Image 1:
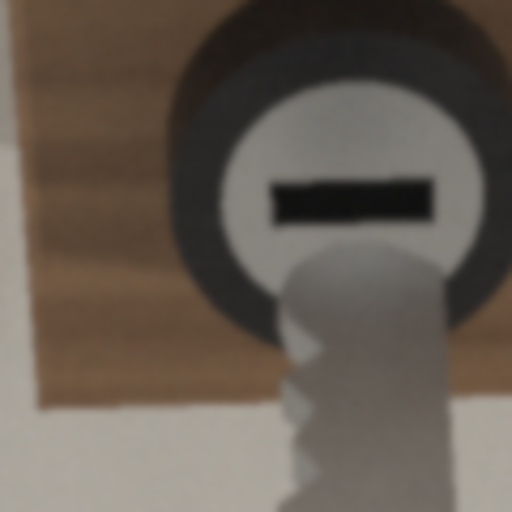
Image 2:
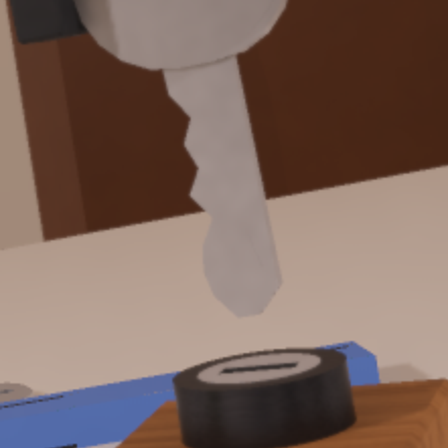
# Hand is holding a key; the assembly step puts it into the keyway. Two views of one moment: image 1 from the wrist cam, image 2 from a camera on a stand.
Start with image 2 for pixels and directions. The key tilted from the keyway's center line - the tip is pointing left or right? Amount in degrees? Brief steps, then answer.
Tip at (250, 314)
30 mm back along its center line: (200, 68)
If it were straight, that would be at (211, 67)
The difference has a component of 11.2 px left
At about 8.36 px/mm, that's 11.2 / 8.36 = 1.3 mm
Its rear end leans asin(1.3 / 30) = 2° that way, so its tip points right
Final answer: Right, 2 degrees

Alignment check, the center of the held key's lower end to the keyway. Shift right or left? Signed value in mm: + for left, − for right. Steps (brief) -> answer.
Tip at (250, 314), keyway at (259, 368)
Gap along the axis ≈ 6.5 mm
Pushed straight in, it lands at (259, 368)
Its miss has a component of 0.2 px right
Scale that way ≈ 8.42 px/mm
Offset = 0.2 / 8.42 = 0.0 mm
Final answer: 0.0

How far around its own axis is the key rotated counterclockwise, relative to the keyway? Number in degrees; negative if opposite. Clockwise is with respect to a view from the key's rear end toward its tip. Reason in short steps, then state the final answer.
Across its tip, its midline runs from (240, 316) to (261, 313)
Matched to the keyway, that would run from (240, 316) to (261, 313)
So it's rolled about 0°
Final answer: 0

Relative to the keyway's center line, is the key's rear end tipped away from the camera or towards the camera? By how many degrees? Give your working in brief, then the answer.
If it were straight, the key would be seen about 80° from end-on
It's seen about 83° from end-on
Its rear end leans 83 - 80 = 3° away from the camera, so its tip points towards the camera
Final answer: Away, 3 degrees
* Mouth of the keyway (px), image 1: (352, 201)
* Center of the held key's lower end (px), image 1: (360, 259)
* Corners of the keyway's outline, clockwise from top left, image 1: (269, 180), (436, 176), (435, 222), (270, 227)
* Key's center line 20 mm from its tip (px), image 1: (363, 445)
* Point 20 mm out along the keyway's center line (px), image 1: (376, 390)
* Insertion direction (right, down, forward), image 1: [-0.06, -0.63, 0.77]
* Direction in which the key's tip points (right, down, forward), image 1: [0.00, -0.59, 0.80]
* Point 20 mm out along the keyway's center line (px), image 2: (232, 203)
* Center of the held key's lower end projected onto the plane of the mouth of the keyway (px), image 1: (353, 202)
